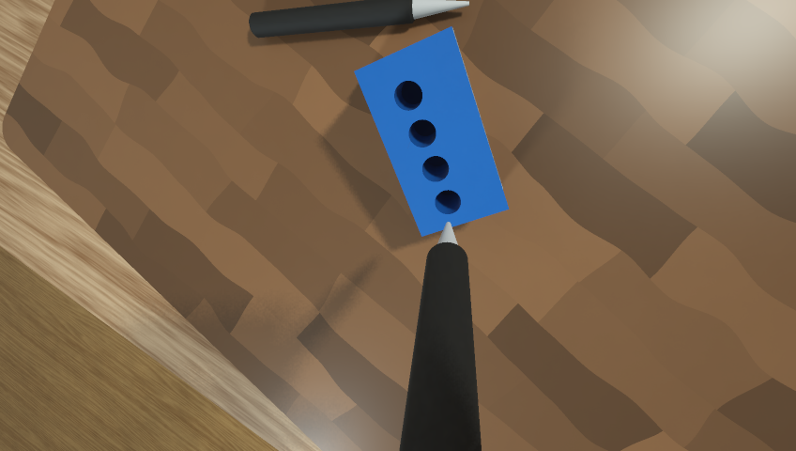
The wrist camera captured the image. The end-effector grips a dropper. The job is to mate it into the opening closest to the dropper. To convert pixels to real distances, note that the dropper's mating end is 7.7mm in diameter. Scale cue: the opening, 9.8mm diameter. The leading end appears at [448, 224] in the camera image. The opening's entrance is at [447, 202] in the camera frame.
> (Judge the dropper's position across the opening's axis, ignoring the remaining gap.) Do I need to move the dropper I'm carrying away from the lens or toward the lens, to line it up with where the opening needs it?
I need to move it away from the lens.

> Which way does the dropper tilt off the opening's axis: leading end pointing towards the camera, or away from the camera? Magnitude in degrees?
0°

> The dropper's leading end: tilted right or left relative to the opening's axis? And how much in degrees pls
Right, 1°
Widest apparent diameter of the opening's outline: 26 px
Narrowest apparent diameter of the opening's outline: 24 px
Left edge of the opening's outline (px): [434, 202]
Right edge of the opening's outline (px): [460, 201]
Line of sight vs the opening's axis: 20°
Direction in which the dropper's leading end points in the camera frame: [0.15, -0.39, 0.91]
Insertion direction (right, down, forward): [0.13, -0.39, 0.91]
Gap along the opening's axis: 24.8 mm
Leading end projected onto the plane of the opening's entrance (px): [447, 198]
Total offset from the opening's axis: 1.5 mm
